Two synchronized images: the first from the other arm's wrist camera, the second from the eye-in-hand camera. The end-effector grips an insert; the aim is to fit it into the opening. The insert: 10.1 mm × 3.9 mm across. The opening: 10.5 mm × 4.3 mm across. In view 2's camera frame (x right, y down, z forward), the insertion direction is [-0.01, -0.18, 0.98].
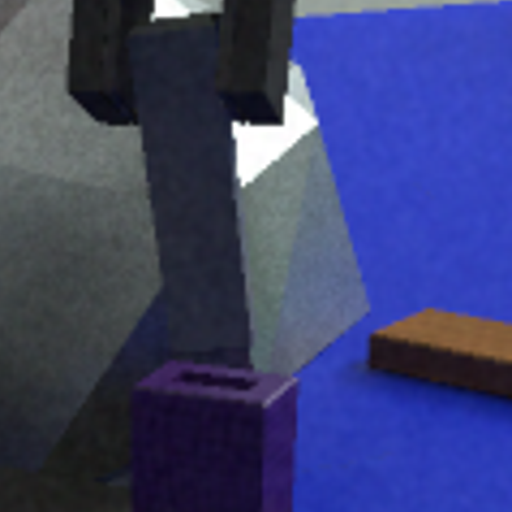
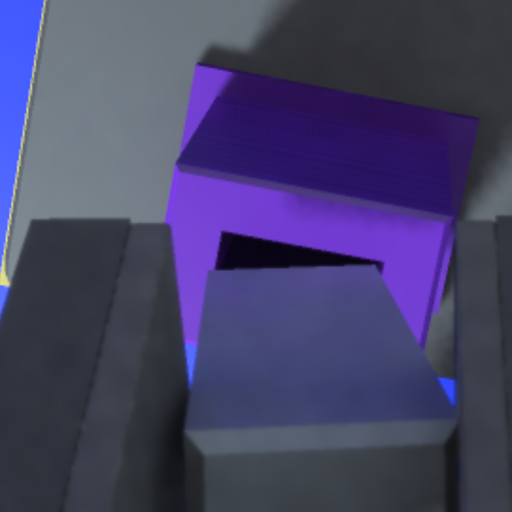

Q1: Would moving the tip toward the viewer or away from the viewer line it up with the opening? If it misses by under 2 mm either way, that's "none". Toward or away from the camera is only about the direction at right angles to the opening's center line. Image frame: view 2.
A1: none
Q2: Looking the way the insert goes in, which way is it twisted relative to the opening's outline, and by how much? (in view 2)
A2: Counterclockwise, 12°
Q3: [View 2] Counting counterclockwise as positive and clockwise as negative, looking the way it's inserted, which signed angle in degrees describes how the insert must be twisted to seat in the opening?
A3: -12°
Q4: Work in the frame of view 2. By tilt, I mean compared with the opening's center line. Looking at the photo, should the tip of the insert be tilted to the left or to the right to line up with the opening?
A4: To the right.
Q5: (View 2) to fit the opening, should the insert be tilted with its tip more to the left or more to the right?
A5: right
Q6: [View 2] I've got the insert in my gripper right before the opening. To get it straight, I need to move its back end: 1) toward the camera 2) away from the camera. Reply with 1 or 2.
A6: 2
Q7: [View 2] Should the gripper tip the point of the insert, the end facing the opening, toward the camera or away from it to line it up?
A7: Toward the camera
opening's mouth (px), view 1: (215, 380)
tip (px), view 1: (215, 348)
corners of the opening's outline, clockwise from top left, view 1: (169, 380), (183, 370), (261, 380), (248, 391)
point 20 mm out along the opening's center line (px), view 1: (219, 220)
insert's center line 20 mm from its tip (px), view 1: (195, 193)
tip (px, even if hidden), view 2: (292, 298)
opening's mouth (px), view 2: (297, 278)
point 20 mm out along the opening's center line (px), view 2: (266, 402)
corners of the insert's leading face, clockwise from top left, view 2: (220, 280), (362, 275), (363, 315), (220, 321)
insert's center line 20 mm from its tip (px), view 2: (304, 366)
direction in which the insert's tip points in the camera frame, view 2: [-0.12, -0.02, 0.99]
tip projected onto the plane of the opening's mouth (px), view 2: (297, 276)
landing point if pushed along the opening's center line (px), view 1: (214, 381)
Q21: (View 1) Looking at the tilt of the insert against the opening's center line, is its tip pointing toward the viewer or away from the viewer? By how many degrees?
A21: 8° away
